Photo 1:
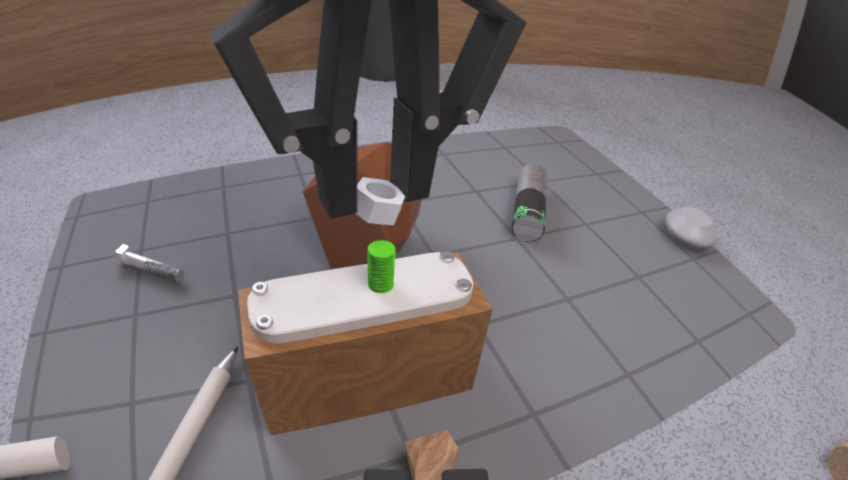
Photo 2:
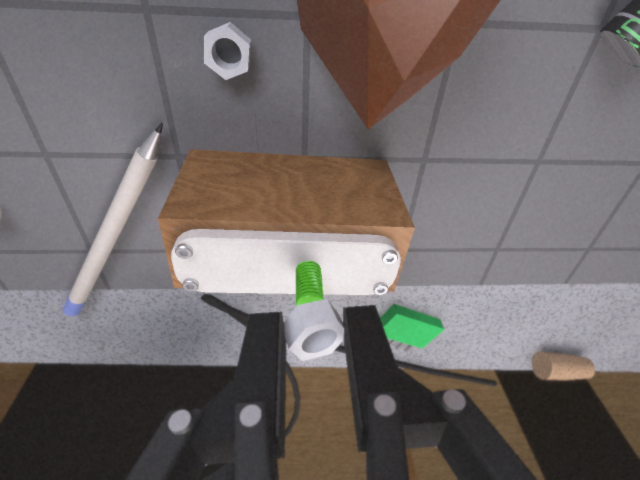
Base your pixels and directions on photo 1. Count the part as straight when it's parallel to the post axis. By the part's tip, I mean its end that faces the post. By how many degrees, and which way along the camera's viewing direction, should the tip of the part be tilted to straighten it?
5° away from the camera
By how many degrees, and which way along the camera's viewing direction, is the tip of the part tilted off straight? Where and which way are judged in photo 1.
5° toward the camera
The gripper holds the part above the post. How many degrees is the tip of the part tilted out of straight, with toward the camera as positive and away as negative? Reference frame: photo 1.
+5°
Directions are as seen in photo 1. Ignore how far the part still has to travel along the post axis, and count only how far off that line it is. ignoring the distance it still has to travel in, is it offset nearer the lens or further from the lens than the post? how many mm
further from the lens, 6.3 mm
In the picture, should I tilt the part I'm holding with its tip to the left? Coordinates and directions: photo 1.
No
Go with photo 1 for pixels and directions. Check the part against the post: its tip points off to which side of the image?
Left
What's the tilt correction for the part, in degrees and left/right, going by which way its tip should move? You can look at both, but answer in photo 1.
15° right
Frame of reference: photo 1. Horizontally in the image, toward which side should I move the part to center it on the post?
The right.
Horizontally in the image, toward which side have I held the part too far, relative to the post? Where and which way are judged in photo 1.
The left.
